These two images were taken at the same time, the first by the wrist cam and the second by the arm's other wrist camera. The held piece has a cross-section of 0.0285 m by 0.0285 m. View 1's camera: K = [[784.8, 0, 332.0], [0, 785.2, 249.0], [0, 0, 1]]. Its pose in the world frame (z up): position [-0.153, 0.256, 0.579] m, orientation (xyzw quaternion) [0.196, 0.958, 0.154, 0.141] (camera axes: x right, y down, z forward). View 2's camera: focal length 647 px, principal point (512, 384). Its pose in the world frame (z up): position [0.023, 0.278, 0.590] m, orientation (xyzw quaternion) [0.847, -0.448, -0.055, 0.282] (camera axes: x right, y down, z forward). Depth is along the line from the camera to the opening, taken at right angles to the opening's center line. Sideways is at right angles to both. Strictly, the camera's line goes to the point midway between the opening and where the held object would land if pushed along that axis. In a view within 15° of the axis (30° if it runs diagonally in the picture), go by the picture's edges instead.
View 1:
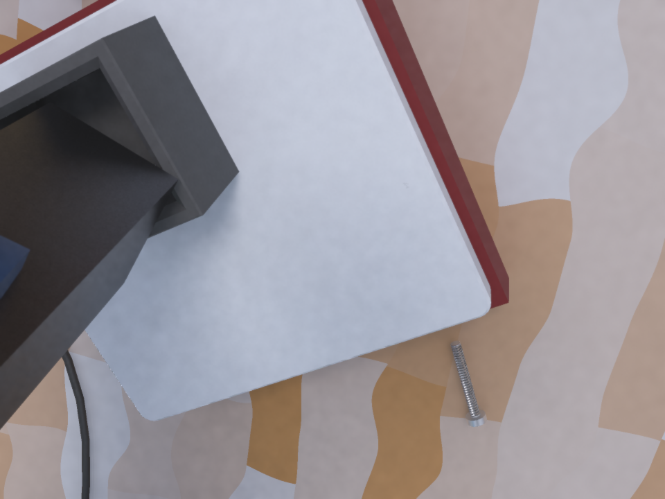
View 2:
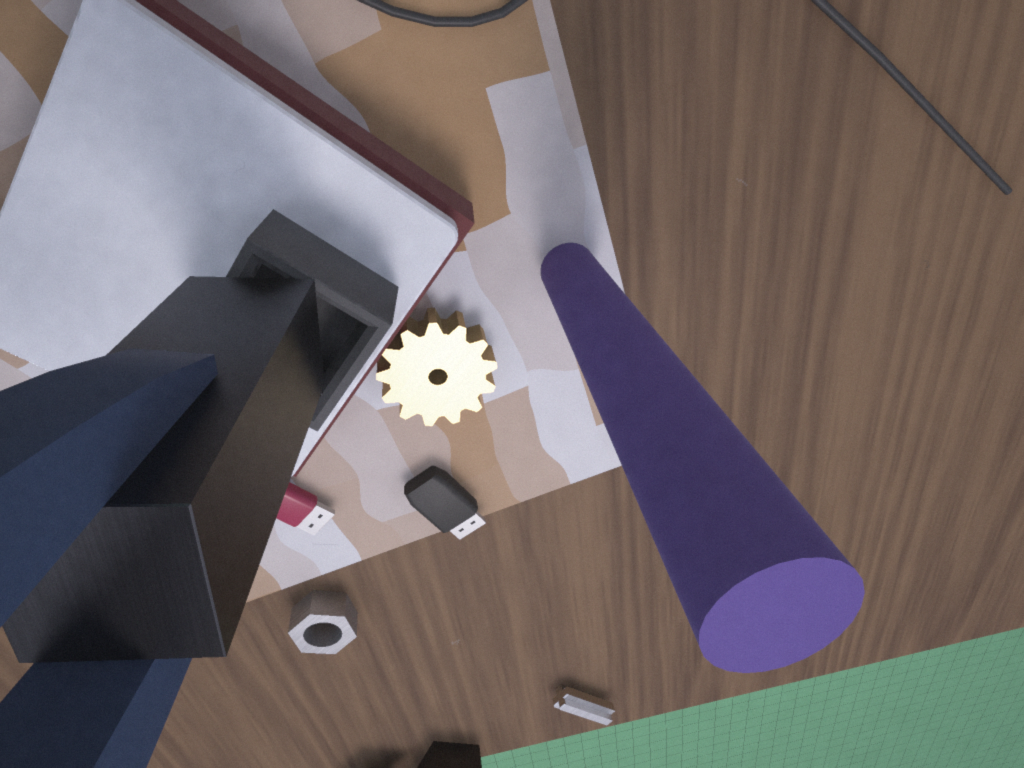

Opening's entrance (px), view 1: (76, 167)
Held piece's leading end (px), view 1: (89, 196)
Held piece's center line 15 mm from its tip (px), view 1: (54, 226)
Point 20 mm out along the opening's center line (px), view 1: (25, 203)
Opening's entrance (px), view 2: (285, 343)
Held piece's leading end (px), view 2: (260, 332)
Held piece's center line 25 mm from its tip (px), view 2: (230, 380)
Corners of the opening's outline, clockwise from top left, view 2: (256, 264), (367, 329), (310, 413), (202, 358)
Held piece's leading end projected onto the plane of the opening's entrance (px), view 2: (262, 330)
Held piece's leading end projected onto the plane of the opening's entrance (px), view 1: (92, 194)
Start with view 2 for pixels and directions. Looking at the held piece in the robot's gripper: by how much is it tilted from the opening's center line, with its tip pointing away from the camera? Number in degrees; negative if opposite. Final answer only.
0
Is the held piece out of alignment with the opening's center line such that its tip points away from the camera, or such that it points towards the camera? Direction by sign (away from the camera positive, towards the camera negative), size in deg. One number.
0
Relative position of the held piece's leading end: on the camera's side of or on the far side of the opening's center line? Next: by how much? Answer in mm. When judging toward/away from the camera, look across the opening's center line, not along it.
0.5 mm to the camera's side
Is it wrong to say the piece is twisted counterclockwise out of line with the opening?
No
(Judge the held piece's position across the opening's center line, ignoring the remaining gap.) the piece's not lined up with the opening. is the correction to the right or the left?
to the right
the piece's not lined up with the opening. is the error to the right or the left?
to the left
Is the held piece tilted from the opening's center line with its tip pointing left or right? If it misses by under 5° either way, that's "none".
none
